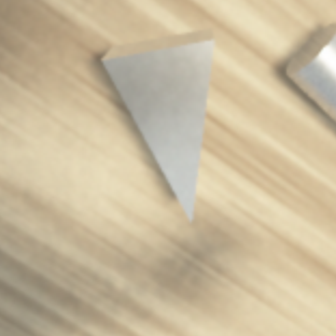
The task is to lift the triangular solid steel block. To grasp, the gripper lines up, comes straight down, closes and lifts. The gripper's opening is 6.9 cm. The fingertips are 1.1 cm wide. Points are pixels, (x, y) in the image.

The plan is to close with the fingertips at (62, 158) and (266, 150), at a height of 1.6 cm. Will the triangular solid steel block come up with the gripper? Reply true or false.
true
